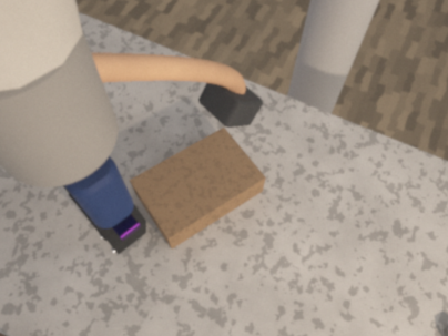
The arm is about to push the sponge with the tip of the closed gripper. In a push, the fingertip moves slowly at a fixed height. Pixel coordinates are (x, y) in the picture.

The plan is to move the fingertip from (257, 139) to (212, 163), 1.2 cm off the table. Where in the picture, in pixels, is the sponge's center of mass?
(198, 185)

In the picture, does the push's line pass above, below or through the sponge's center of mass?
Above it

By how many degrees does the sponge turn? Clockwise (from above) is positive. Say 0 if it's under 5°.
-11
